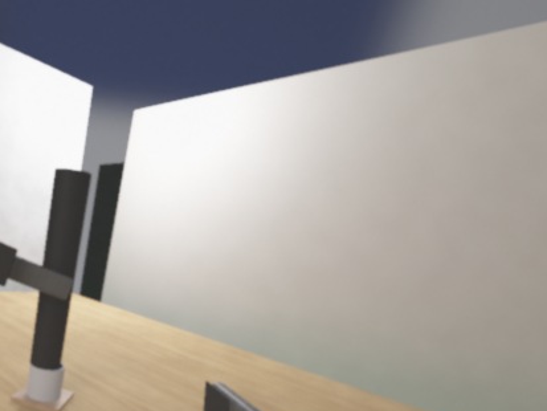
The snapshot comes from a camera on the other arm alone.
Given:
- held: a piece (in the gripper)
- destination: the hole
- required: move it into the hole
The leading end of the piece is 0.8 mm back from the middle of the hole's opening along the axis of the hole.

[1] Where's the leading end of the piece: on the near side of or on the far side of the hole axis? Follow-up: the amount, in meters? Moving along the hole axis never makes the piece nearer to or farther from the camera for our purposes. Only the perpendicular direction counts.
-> Can't tell exactly from this view: somewhere between 0.008 m to the near side and 0.005 m to the far side. A closer look or another angle would help.
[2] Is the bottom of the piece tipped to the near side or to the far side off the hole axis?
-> far side
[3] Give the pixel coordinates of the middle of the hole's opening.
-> (47, 364)
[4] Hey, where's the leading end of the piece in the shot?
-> (45, 363)
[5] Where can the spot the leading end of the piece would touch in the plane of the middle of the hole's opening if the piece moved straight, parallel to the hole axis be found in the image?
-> (45, 364)
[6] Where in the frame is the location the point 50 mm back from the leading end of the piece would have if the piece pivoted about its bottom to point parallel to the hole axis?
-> (53, 302)
